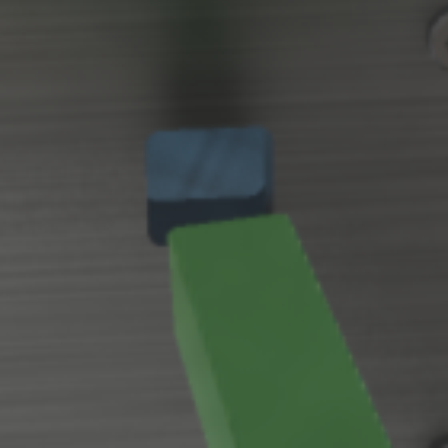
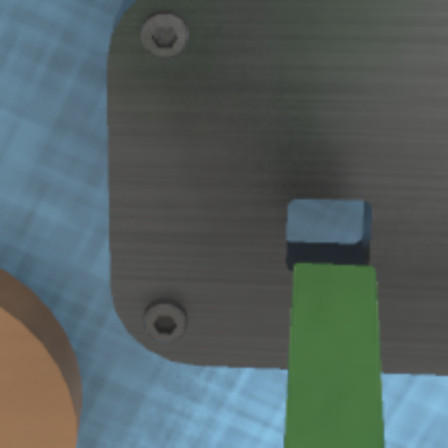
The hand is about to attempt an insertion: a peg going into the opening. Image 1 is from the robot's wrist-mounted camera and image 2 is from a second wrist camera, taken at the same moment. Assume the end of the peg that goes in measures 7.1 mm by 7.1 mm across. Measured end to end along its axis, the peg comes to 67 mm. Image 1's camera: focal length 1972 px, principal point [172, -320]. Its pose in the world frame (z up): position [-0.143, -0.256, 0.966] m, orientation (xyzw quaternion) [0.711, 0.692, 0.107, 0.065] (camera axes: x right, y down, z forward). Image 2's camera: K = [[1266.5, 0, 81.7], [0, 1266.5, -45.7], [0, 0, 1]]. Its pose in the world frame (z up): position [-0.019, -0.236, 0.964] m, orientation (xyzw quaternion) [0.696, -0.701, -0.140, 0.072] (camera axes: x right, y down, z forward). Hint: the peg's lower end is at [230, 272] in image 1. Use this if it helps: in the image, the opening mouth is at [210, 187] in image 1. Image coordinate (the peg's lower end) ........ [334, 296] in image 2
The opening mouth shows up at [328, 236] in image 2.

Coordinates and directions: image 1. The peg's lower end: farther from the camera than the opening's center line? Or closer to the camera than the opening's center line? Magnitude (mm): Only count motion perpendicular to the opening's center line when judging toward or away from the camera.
0.0 mm
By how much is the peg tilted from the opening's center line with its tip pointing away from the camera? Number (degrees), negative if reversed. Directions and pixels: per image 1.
1
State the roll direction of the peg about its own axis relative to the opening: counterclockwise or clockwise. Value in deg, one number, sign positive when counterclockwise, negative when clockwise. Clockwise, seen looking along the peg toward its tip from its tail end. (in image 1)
2
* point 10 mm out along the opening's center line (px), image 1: [223, 271]
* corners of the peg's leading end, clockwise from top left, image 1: [175, 231], [279, 217], [285, 313], [182, 327]
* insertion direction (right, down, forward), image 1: [-0.06, -0.24, 0.97]
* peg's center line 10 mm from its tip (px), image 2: [334, 366]
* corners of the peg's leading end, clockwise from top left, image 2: [299, 264], [370, 268], [369, 327], [300, 323]
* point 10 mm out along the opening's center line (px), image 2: [338, 294]
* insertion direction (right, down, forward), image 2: [0.09, -0.30, 0.95]
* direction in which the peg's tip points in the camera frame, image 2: [0.19, -0.32, 0.93]
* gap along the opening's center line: 10.3 mm
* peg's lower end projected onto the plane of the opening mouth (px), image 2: [324, 237]
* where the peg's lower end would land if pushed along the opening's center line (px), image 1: [216, 185]
